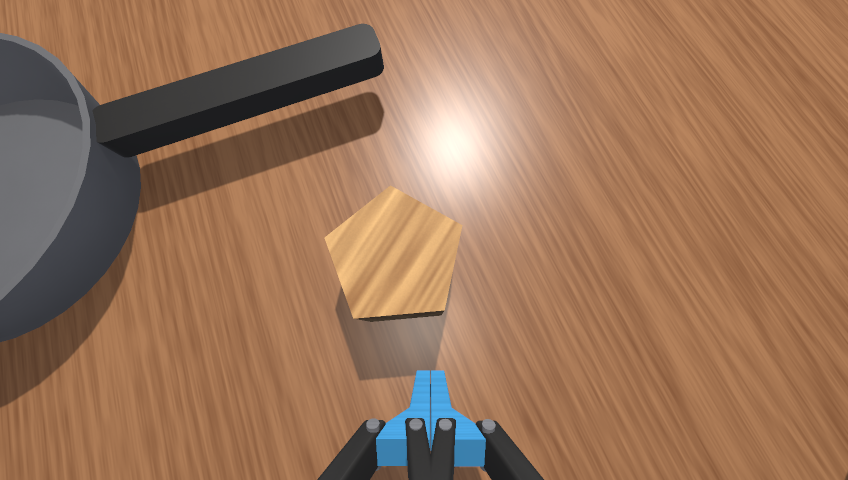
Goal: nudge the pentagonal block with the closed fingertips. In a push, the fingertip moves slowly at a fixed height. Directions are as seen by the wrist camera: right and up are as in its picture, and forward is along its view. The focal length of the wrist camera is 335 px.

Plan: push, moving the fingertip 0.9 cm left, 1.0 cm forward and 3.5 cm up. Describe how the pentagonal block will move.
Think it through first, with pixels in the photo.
The push goes from [430, 382] to [411, 299].
In the photo, it goes mostly up.
The center of mass is at [399, 263].
The push's line passes through the center of mass.
Pushing up, through the center of mass, slides it with almost no turn.
Answer: It slides along with almost no turn.

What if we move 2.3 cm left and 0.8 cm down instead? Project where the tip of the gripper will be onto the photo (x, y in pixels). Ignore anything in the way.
[378, 399]

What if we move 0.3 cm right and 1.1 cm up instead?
[438, 356]
